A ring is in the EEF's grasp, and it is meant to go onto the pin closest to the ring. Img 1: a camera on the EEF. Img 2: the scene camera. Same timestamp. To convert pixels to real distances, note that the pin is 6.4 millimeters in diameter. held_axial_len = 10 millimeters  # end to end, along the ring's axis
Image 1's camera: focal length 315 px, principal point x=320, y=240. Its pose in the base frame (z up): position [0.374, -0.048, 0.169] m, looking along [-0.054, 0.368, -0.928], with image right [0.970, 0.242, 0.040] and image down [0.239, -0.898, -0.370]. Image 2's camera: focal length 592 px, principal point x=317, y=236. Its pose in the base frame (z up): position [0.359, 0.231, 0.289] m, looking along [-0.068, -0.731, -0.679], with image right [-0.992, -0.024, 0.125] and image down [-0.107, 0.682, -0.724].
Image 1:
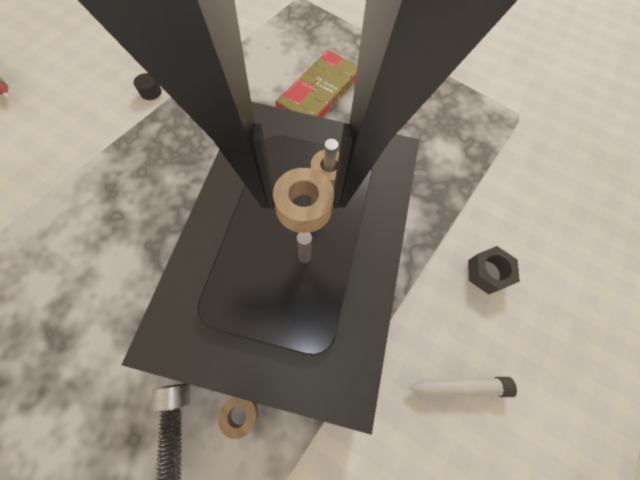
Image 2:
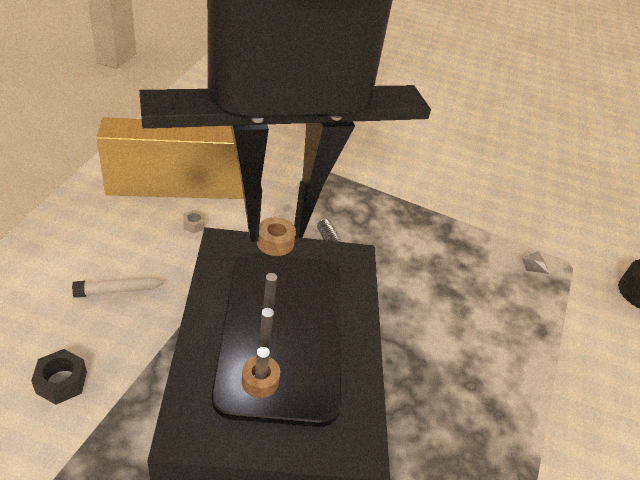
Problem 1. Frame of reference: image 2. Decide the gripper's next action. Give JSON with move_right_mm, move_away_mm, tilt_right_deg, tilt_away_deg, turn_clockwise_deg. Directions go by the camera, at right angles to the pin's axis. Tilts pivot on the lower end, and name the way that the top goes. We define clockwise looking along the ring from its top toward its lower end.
{"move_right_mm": -0.1, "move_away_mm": 0.5, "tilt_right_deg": 0, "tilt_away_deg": 0, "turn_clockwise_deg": 0}
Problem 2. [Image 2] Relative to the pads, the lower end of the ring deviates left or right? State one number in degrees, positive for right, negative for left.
0
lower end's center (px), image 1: x=303, y=207
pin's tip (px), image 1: x=304, y=237
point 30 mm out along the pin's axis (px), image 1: x=303, y=205
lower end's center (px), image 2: x=275, y=243
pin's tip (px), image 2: x=271, y=277
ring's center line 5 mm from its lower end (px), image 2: x=276, y=236
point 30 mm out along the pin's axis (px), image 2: x=275, y=238
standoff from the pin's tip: 27.2 mm
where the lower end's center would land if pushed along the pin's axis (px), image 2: x=271, y=277
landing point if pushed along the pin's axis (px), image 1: x=304, y=236
